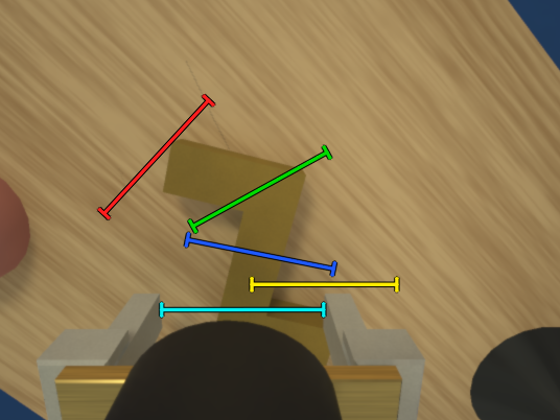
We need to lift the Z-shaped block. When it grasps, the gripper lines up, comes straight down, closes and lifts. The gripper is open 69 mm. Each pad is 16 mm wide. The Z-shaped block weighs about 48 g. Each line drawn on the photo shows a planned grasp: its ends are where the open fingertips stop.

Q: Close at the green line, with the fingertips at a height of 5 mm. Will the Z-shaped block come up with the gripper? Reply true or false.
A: true
